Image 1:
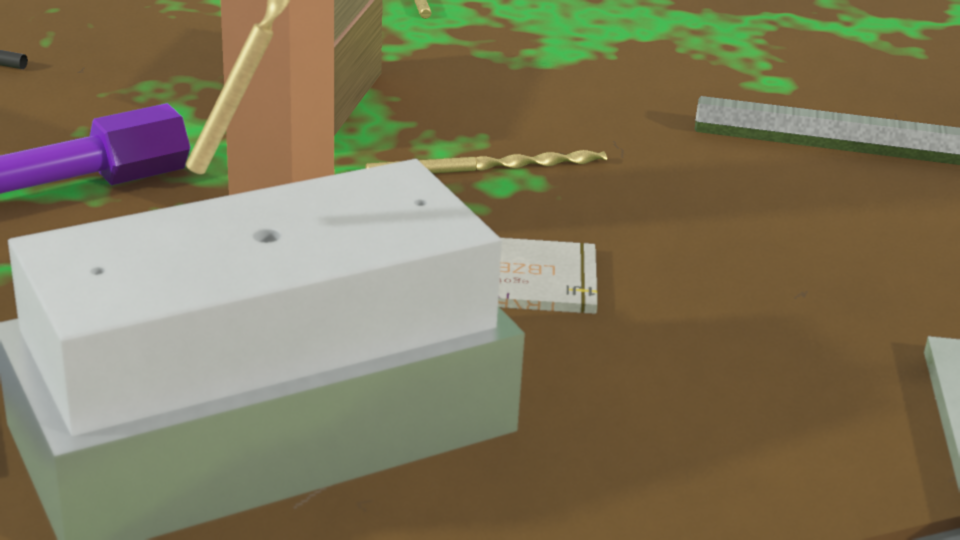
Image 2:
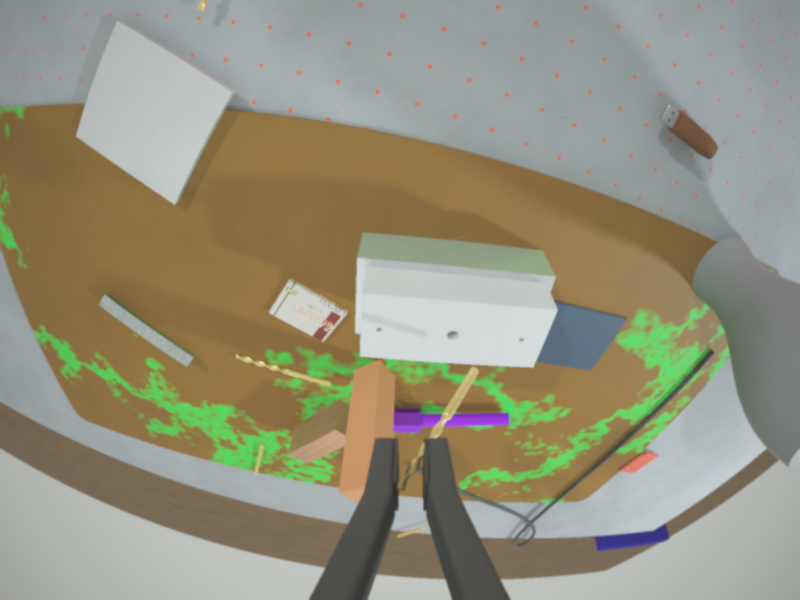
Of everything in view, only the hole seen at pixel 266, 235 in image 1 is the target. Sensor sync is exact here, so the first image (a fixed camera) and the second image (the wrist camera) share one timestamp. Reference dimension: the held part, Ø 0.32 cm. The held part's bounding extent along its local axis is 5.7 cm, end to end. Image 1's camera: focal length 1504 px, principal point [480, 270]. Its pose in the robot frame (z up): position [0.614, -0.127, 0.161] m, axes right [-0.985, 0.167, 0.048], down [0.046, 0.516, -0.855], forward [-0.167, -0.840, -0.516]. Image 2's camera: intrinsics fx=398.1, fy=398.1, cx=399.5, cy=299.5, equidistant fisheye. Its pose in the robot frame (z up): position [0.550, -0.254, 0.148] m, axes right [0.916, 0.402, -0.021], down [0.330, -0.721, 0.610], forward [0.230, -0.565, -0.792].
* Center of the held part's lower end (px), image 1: [194, 169]
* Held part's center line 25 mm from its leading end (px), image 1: [262, 31]
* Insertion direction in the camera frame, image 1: [-0.05, 0.86, 0.52]
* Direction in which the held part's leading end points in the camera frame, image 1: [-0.47, 0.84, 0.25]
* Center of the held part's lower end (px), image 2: [474, 370]
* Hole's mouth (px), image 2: [452, 335]
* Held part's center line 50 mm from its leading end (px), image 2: [410, 471]
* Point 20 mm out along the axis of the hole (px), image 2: [457, 375]
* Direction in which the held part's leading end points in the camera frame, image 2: [0.50, -0.49, 0.72]
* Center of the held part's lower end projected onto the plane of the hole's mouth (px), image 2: [471, 350]
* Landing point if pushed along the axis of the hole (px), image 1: [197, 225]
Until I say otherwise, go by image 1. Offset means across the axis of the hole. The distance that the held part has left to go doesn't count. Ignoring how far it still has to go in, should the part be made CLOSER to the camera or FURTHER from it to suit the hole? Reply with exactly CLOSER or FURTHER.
CLOSER
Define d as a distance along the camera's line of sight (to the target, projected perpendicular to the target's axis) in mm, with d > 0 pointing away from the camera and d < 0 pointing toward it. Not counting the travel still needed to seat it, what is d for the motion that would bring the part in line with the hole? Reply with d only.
-4
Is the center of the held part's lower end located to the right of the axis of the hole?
No
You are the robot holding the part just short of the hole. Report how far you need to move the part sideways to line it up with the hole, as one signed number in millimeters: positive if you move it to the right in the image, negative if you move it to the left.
+11 mm
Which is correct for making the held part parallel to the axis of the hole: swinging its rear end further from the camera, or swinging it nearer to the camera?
Nearer
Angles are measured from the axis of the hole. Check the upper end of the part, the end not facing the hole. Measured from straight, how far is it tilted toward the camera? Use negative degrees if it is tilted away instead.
-10°
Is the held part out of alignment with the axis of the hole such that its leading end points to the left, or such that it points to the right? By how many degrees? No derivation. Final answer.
Left, 27 degrees
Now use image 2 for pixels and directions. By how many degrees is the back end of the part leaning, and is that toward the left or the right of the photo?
27°, toward the left.
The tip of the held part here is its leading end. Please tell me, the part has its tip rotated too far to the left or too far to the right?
Too far to the right.
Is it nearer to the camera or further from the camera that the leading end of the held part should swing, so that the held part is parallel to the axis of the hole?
Nearer
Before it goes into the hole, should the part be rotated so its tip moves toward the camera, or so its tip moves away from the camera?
It should be rotated so its tip moves toward the camera.
